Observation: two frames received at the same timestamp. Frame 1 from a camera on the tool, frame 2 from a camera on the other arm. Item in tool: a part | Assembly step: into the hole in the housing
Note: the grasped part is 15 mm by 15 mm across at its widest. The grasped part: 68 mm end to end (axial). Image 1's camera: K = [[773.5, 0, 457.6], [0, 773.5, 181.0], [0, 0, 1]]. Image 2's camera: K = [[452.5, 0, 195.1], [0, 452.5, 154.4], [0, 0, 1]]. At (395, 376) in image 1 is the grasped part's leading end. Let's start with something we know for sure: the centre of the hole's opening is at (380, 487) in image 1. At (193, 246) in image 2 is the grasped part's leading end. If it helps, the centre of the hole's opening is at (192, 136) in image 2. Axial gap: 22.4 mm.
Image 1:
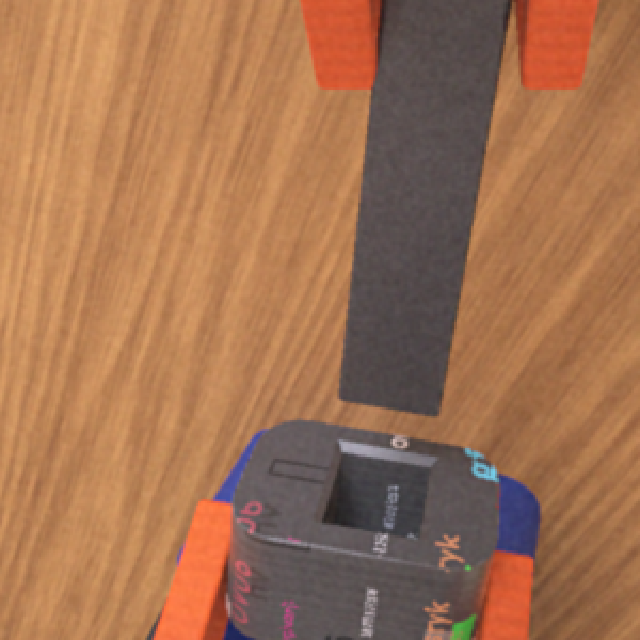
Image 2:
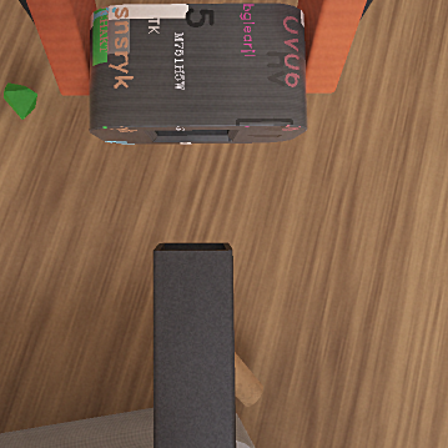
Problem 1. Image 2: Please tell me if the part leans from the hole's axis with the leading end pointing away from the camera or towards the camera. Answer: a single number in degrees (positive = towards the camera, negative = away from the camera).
0
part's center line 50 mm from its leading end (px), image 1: (441, 57)
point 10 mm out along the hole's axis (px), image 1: (386, 440)
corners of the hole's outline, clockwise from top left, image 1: (343, 446), (431, 461), (420, 533), (322, 516)
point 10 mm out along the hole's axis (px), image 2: (192, 185)
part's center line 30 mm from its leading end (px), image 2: (194, 401)
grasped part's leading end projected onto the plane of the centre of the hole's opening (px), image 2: (192, 136)
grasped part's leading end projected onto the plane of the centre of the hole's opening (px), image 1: (379, 487)
